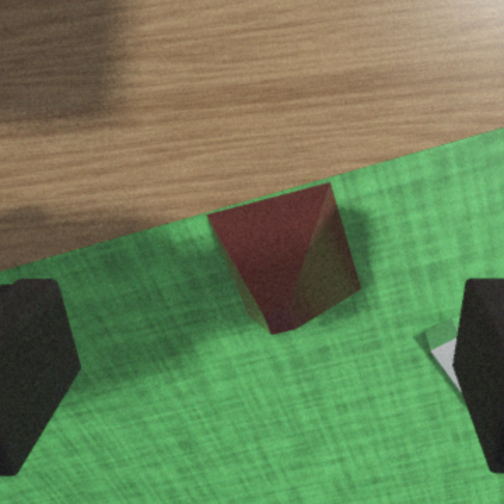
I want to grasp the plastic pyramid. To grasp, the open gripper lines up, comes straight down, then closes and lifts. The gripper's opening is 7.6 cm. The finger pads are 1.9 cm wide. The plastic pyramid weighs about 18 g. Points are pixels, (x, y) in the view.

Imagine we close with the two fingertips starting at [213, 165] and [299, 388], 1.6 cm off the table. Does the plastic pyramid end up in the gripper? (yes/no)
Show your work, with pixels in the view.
Way in: clear.
The fingers overlap it by 1.9 cm from their tips.
Width at the pads: 2.2 cm
Once gripped, the pads press on it about 25° from head-on.
Weight: about 18 g
Center of mass: [285, 270], 0.5 cm horizontally from the middle of where it's gripped
The pads can hold that.
Answer: yes
